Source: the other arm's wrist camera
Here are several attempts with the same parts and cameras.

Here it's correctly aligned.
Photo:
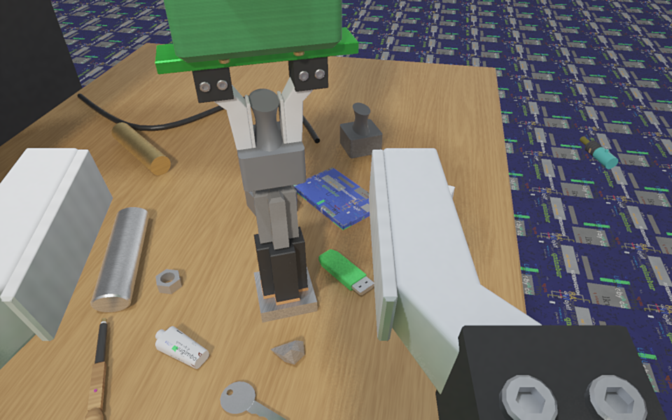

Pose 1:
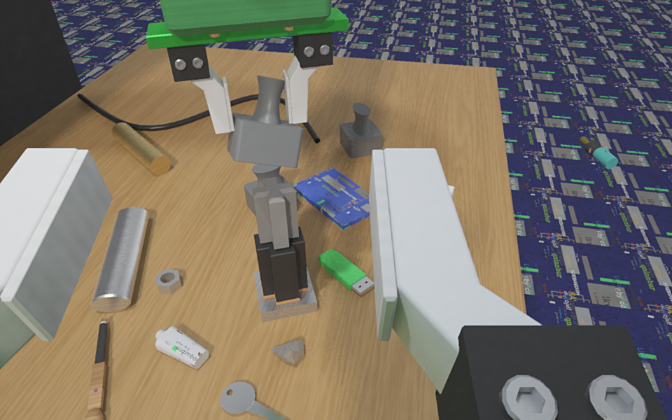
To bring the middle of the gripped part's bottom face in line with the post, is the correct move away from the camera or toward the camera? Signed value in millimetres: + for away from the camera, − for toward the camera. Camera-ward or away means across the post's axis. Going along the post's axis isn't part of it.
0

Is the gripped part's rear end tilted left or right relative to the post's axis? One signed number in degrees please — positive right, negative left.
+14
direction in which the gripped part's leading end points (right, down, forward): [-0.17, 0.95, 0.26]

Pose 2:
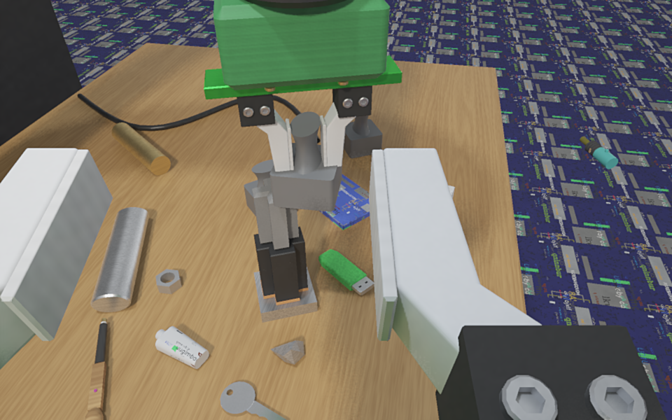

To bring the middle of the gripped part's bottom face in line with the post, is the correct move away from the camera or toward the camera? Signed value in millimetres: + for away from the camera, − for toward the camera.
+7

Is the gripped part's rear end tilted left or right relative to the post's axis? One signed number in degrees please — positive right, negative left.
0
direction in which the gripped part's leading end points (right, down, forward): [0.01, 0.78, 0.63]

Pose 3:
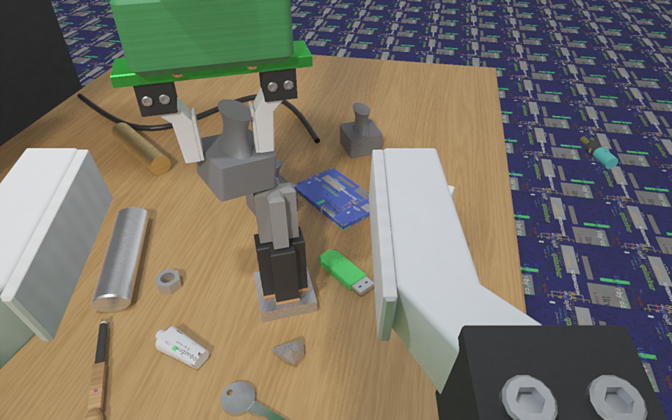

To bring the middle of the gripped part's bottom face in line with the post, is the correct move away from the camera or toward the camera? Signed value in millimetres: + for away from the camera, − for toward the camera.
-5

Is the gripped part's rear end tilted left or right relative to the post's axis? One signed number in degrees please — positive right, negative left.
+7
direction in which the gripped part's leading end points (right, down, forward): [-0.12, 0.80, 0.59]

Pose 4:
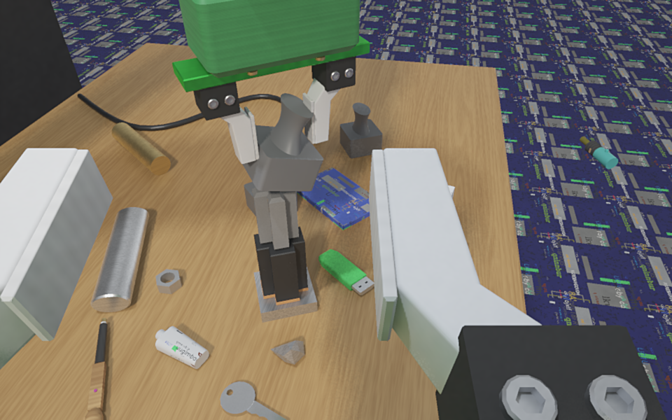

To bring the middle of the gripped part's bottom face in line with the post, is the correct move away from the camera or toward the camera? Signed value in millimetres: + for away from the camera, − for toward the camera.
0

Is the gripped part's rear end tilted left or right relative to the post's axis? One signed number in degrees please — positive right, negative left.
+20
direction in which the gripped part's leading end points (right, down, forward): [-0.33, 0.79, 0.52]

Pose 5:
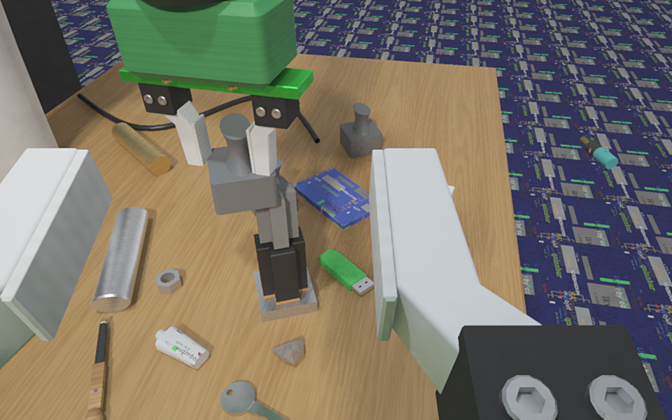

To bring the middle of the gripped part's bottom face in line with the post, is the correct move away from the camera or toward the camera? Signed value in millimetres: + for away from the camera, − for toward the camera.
+2

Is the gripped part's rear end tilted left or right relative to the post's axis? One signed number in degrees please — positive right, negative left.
+1
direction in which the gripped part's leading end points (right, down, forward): [-0.02, 0.76, 0.65]

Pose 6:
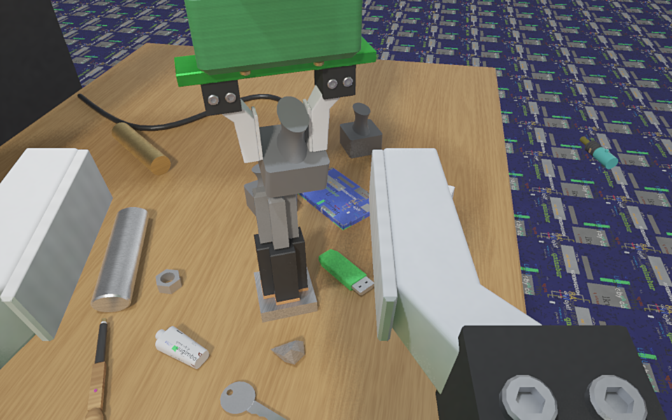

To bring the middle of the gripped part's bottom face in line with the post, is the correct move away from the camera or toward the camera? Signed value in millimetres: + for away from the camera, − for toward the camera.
-1

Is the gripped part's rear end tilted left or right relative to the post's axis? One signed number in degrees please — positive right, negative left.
+4
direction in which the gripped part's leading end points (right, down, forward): [-0.10, 0.60, 0.79]

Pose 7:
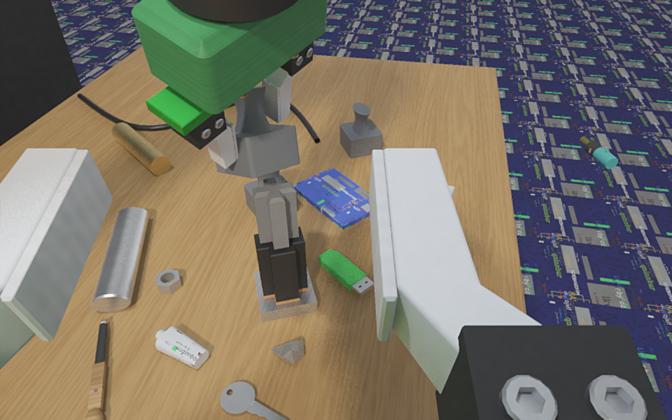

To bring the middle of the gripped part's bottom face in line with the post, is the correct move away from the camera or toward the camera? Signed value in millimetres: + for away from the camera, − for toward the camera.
+2

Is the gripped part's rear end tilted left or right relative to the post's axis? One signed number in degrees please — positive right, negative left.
-1
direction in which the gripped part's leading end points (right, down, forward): [0.10, 0.94, 0.32]
